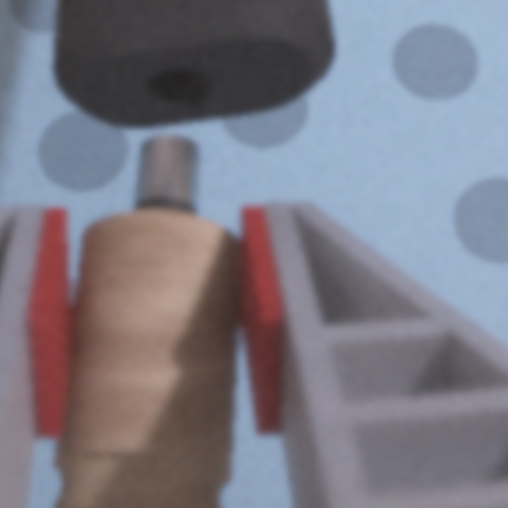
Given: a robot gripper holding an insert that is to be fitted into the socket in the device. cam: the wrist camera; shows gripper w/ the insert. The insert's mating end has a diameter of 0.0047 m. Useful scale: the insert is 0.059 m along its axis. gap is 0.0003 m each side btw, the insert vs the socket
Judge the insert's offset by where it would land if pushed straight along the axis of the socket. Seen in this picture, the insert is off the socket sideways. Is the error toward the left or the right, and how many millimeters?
Toward the left, 1 mm

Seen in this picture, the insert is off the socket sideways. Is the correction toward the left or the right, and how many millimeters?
Toward the right, 1 mm

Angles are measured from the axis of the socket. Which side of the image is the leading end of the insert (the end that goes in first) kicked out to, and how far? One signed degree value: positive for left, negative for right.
-6°

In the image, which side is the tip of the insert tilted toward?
Right

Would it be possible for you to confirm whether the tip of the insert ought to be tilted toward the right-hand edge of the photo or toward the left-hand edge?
It ought to be tilted toward the left-hand edge.

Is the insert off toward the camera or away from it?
toward

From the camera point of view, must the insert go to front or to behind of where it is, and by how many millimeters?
To behind, 1 mm

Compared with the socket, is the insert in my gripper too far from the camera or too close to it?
It's too close to the camera.

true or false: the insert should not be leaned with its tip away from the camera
false

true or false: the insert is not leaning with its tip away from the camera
true
